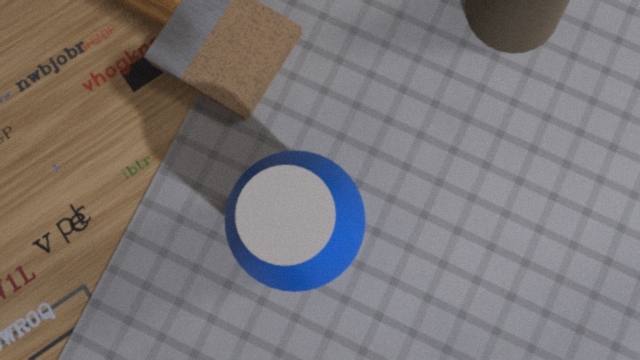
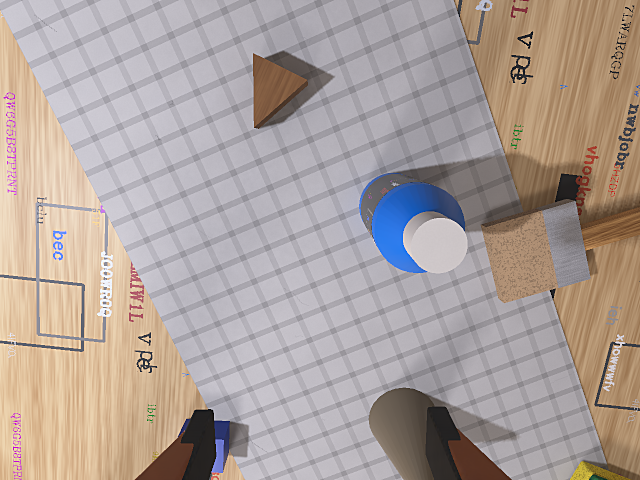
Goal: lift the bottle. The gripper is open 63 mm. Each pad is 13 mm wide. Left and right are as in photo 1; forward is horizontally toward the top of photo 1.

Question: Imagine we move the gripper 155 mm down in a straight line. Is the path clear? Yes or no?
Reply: Yes
